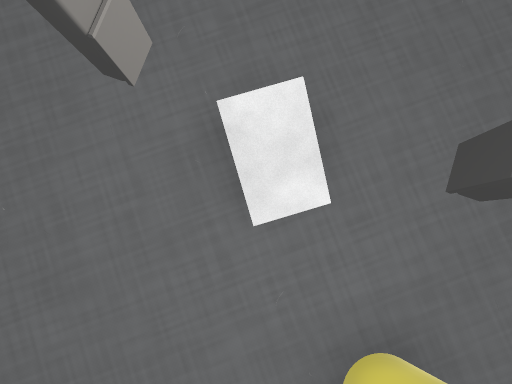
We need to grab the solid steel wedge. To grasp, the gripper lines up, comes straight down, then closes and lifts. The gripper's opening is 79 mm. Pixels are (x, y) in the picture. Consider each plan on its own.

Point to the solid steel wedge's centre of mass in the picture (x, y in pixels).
(271, 141)

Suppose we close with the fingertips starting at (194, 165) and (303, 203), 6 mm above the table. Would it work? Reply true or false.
false

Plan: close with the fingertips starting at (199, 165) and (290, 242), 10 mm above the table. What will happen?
It slips out of the fingers as they lift.
